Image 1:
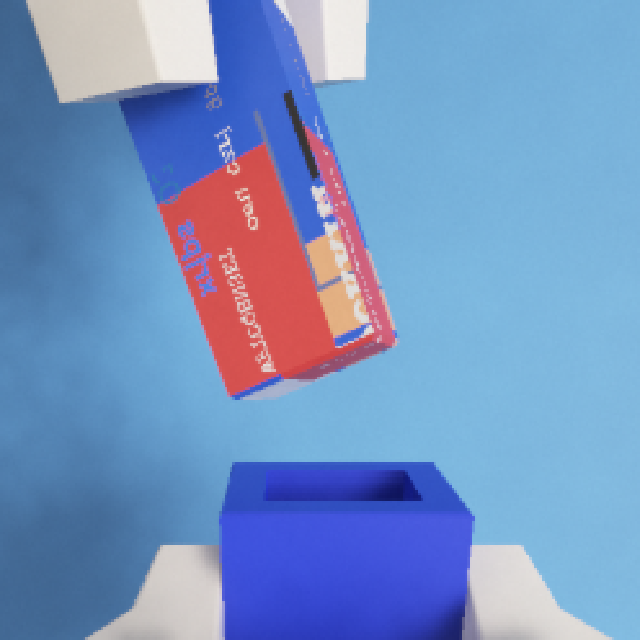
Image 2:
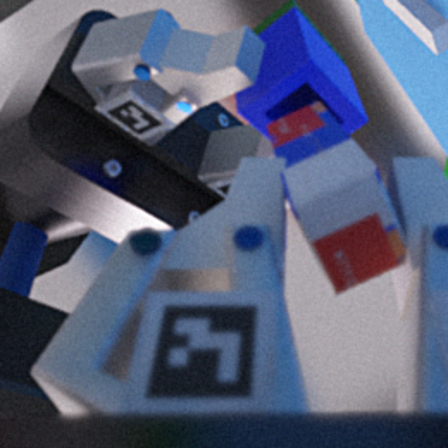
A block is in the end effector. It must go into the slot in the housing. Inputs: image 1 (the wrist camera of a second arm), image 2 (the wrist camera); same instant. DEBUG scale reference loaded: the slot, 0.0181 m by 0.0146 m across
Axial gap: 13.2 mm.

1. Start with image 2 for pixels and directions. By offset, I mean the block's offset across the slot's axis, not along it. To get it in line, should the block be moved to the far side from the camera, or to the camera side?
To the far side from the camera, 3 mm.
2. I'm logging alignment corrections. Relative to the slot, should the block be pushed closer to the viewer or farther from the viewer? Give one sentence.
It should be pushed farther from the viewer.
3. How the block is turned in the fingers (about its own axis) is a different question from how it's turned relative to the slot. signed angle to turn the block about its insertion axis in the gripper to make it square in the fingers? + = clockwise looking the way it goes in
+23°
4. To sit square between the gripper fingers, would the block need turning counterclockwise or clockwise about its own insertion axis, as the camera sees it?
Clockwise
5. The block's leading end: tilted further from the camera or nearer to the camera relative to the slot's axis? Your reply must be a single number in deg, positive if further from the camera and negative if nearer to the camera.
25
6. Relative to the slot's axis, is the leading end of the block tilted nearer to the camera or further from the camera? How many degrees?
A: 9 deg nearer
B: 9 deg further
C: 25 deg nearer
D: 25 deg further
D
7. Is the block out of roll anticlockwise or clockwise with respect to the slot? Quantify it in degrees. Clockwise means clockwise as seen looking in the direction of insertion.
Clockwise, 17 deg
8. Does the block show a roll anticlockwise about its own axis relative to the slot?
No
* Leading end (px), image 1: [318, 372]
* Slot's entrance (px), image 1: [339, 484]
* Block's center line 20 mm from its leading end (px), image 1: [257, 199]
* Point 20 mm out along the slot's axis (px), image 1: [345, 309]
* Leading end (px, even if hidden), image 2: [306, 144]
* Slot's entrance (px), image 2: [305, 117]
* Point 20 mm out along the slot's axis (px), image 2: [317, 168]
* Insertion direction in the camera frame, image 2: [-0.15, -0.70, 0.70]
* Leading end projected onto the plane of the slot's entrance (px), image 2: [298, 111]
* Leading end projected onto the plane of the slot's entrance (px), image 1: [316, 484]
